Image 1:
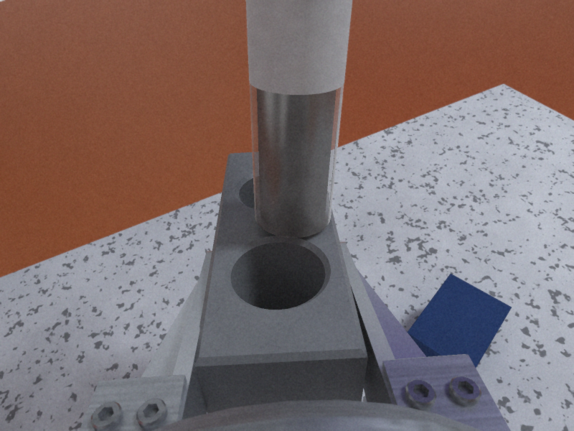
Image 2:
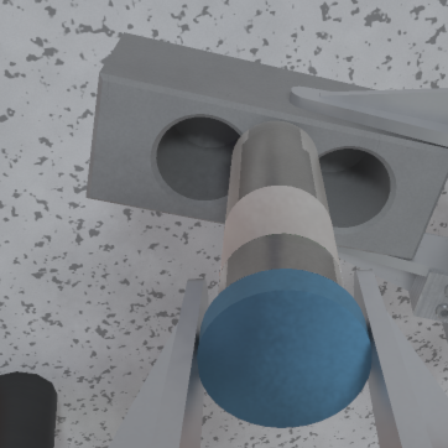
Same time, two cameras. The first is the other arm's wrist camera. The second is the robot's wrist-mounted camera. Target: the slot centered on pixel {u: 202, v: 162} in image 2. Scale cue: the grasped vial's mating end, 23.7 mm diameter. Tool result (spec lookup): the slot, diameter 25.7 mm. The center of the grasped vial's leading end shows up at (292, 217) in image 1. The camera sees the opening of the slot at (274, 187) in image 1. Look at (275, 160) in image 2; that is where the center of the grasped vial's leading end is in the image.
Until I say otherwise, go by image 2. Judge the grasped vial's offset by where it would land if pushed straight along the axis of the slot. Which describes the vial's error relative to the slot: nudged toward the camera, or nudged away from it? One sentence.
It's nudged toward the camera.
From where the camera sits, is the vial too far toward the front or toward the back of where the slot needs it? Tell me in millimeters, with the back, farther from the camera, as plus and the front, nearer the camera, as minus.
-2.1 mm
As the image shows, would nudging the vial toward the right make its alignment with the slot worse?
Yes
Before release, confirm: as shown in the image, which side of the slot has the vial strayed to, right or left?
Right
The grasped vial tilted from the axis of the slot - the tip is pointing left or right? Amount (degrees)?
1° right
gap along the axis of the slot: 0.8 mm
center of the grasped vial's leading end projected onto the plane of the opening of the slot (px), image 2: (274, 159)
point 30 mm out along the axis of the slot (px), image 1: (269, 105)
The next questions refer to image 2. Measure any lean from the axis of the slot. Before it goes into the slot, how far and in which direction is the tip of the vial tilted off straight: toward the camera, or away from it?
3° away from the camera
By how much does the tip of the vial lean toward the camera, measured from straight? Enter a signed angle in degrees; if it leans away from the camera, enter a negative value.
-3°
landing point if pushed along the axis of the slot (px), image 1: (292, 219)
